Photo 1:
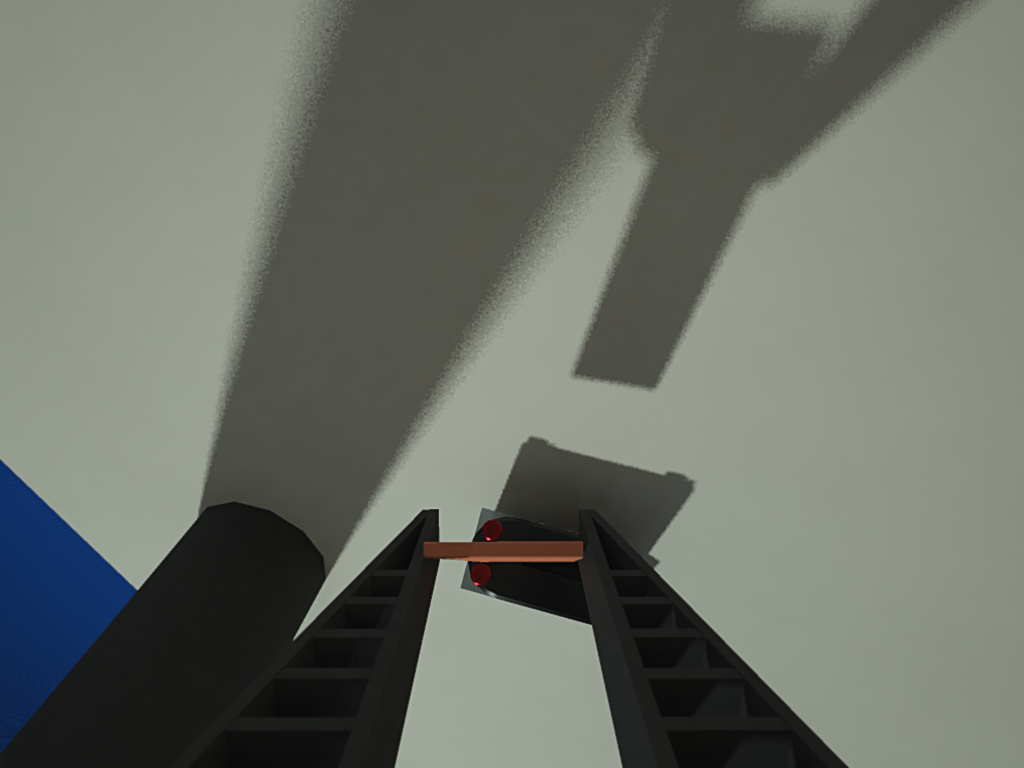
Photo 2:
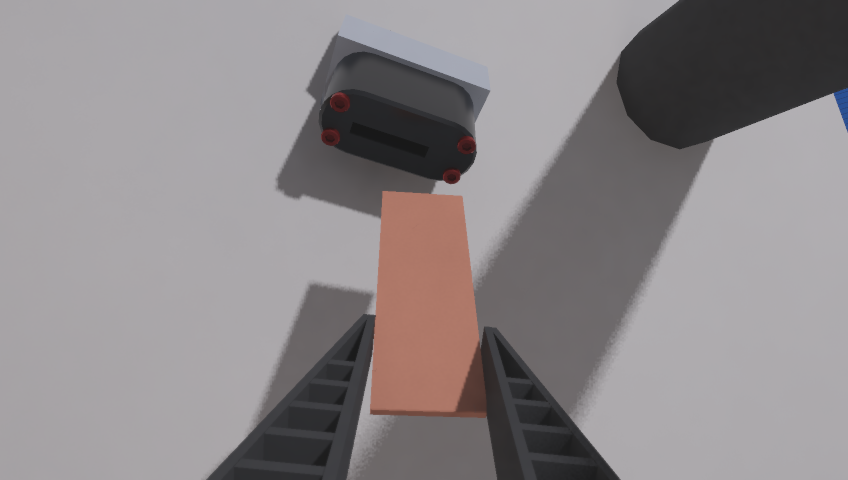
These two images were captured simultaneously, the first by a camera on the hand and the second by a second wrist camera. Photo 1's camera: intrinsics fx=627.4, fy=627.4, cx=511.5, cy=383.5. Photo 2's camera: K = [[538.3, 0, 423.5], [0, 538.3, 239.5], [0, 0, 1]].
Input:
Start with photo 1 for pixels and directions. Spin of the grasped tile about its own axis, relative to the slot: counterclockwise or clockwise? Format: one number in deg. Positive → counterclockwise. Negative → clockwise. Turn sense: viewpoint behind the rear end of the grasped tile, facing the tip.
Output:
15
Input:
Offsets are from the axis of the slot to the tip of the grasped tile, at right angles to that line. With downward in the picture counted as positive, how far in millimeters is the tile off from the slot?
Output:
-3 mm
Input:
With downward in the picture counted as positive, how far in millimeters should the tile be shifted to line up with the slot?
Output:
+3 mm
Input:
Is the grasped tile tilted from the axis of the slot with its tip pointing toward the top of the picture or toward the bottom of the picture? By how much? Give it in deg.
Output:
1 degree down
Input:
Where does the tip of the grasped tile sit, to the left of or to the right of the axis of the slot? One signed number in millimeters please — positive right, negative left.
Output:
-12
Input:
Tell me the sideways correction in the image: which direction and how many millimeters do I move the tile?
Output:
Right, 12 mm
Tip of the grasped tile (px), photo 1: [526, 557]
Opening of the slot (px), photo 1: [567, 569]
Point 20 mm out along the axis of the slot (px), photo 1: [572, 570]
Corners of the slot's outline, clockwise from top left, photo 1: [525, 549], [612, 573], [609, 588], [521, 565]
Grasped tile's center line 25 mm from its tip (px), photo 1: [520, 555]
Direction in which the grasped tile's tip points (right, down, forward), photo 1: [0.07, 0.28, 0.96]
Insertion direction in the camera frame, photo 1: [0.02, 0.27, 0.96]
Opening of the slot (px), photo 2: [389, 140]
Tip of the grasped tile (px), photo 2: [422, 196]
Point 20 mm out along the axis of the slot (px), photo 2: [384, 175]
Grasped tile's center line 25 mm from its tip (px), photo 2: [424, 254]
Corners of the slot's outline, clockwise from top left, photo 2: [352, 121], [429, 147], [424, 158], [349, 133]
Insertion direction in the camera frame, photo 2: [0.03, -0.67, 0.74]
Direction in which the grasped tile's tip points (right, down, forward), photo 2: [-0.02, -0.68, 0.73]
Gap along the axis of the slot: 24 mm
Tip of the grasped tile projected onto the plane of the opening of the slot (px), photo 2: [424, 152]
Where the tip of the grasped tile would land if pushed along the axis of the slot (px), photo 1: [526, 557]
